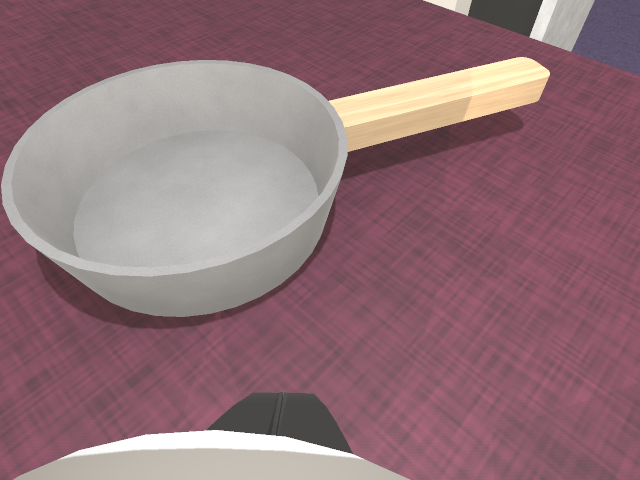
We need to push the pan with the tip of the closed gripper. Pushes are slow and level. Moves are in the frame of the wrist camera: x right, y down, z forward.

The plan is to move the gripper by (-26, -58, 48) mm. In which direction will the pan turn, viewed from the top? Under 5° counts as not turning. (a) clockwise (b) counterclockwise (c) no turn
c

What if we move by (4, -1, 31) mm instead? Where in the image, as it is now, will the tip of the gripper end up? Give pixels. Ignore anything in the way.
(302, 366)

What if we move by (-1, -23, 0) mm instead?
(280, 319)

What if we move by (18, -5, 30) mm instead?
(341, 355)
